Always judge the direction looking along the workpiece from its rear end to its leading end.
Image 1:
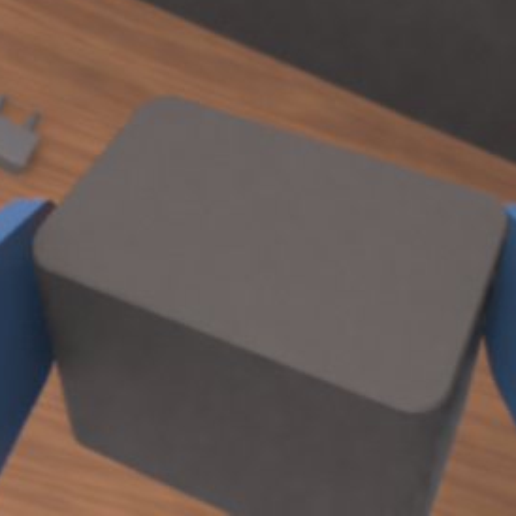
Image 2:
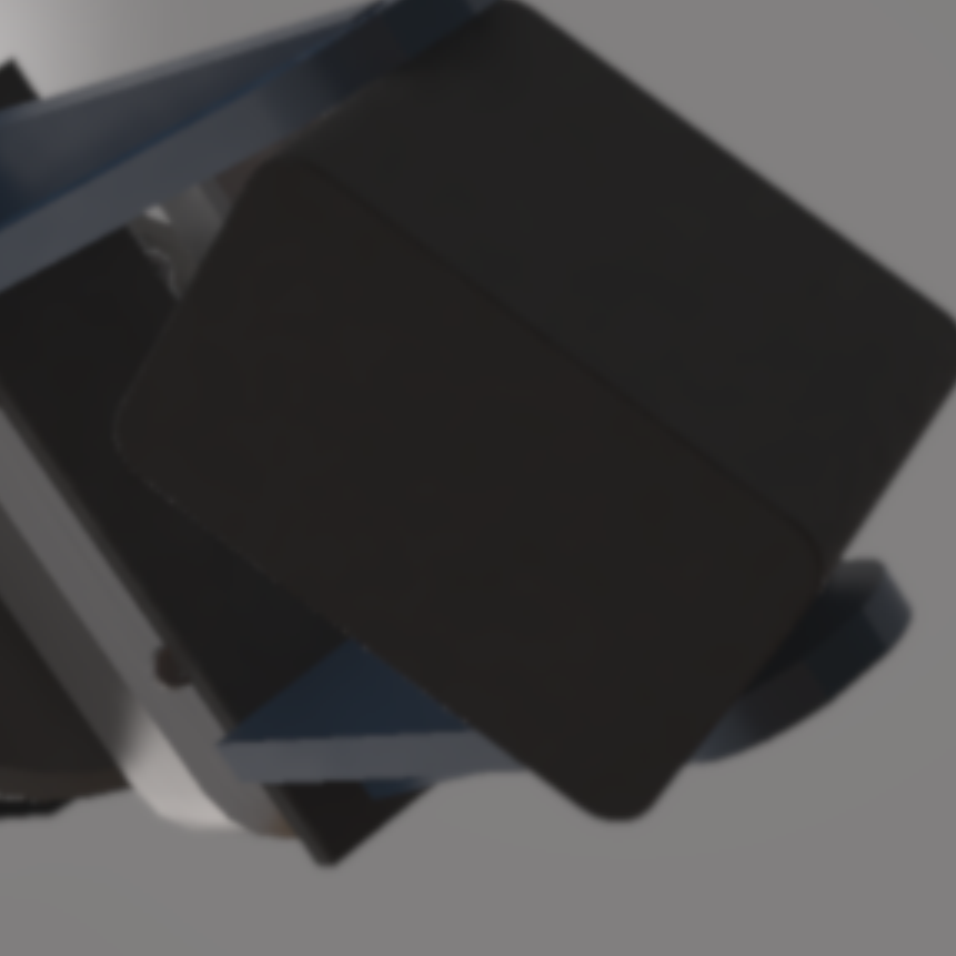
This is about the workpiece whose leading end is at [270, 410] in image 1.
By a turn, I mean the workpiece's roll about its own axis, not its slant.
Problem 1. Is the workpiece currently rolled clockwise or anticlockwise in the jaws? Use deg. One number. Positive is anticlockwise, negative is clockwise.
-24
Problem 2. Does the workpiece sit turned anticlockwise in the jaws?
No
